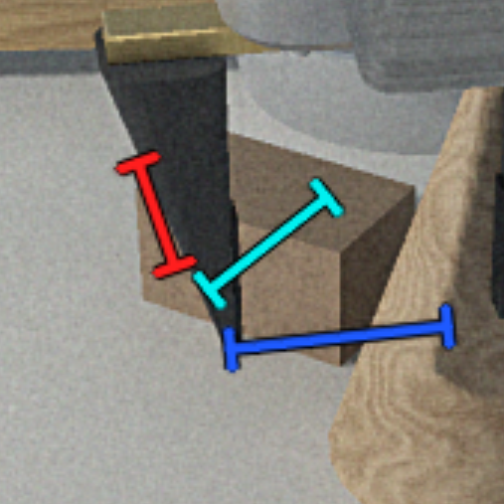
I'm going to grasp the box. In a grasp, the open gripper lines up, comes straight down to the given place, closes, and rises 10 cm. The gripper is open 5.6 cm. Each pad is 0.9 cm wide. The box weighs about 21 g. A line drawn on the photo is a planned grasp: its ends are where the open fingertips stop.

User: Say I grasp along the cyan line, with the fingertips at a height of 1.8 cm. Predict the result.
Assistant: It's held firmly, and lifts cleanly.
